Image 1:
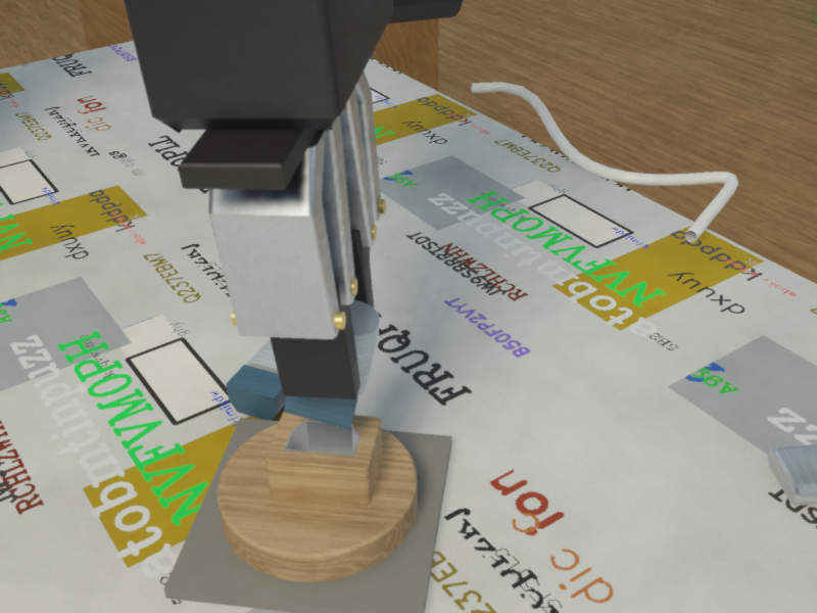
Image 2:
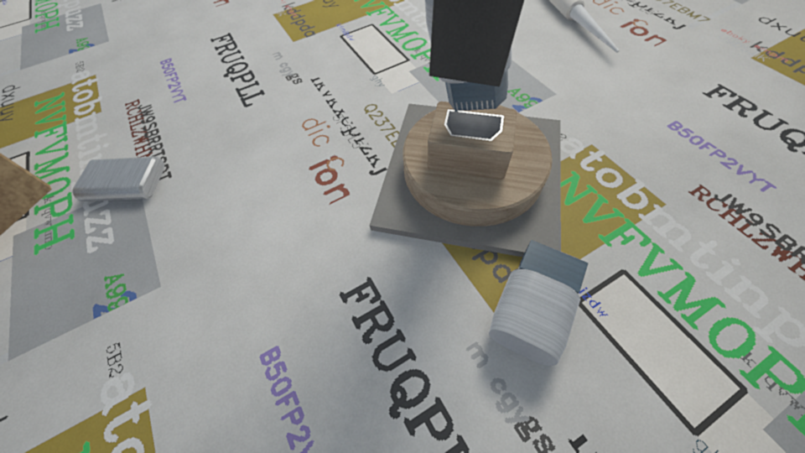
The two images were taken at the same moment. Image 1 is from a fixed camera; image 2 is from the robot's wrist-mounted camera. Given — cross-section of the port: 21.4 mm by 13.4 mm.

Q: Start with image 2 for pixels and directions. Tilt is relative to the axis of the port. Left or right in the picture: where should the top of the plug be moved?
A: Right
